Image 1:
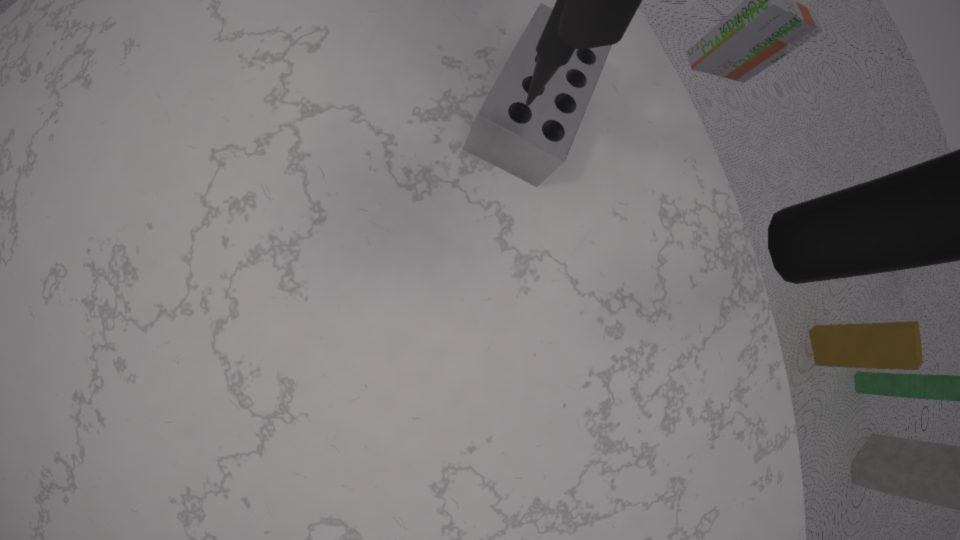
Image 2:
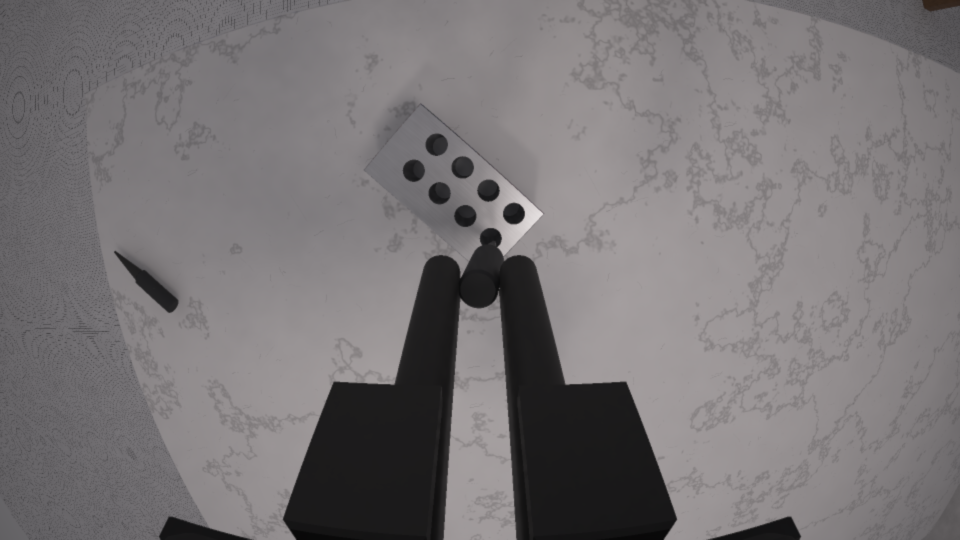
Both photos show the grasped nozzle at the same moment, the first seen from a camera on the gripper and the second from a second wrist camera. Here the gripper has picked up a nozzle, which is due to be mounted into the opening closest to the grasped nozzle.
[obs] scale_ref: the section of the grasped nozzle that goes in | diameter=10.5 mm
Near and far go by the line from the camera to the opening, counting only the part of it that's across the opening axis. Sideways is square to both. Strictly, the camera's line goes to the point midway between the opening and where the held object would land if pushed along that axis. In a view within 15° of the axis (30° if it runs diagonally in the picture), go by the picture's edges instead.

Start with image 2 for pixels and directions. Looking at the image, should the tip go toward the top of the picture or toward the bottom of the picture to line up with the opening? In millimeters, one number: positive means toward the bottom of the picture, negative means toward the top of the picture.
0.0
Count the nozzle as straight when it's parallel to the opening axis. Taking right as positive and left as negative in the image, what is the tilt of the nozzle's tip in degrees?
6°
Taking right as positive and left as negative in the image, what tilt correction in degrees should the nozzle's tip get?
-6°
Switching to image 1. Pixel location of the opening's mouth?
(520, 112)
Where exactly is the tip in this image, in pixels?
(528, 103)
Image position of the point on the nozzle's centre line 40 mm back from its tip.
(556, 46)
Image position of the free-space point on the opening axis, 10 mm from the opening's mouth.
(526, 102)
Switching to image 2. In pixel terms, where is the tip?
(493, 242)
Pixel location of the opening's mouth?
(490, 238)
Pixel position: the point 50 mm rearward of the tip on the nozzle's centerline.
(485, 268)
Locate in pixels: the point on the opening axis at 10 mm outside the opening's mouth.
(491, 242)
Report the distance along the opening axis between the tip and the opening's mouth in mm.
11.2 mm
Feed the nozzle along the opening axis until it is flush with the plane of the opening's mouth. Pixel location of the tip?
(492, 238)
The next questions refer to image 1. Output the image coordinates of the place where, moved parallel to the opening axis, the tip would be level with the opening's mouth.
(520, 114)
